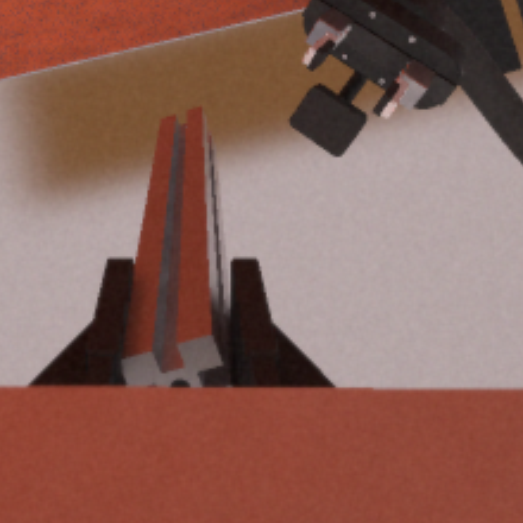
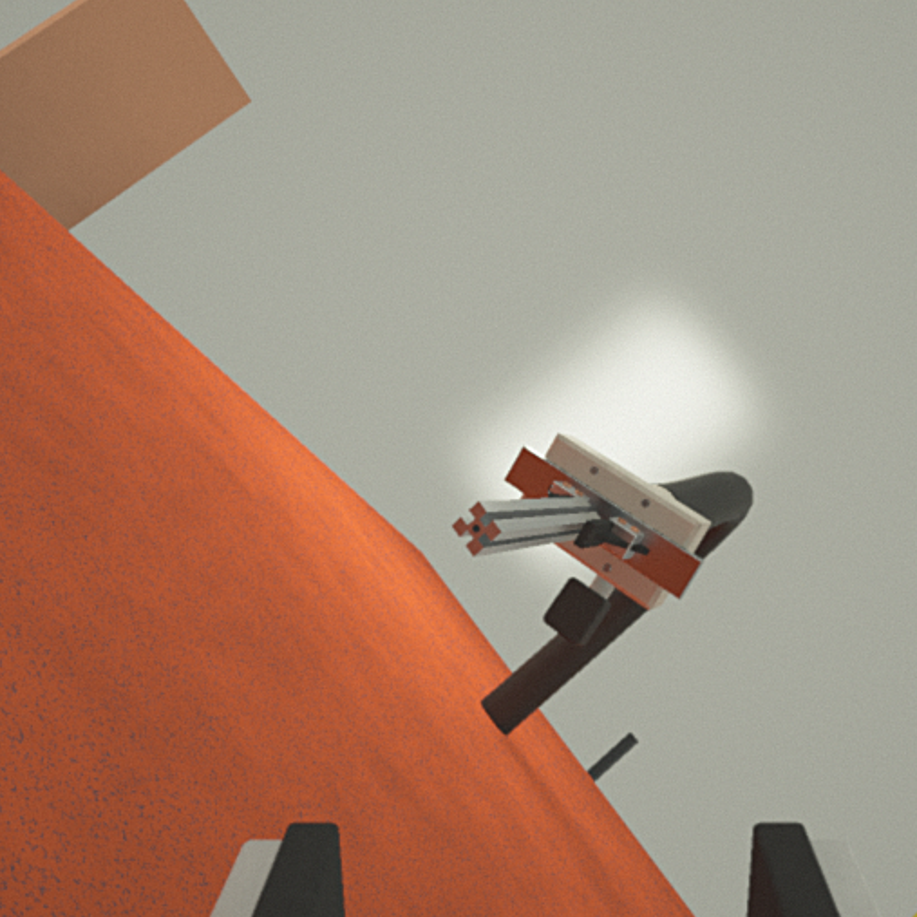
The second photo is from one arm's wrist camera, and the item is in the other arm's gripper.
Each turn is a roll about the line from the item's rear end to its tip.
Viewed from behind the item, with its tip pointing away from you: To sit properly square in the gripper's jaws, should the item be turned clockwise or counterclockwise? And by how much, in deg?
18.8° clockwise
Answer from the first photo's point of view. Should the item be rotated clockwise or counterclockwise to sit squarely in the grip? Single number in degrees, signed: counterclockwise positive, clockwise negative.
-18.8
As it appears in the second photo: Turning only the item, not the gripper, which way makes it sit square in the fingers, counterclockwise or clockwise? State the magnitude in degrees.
18.8° counterclockwise
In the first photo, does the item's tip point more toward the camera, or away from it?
away
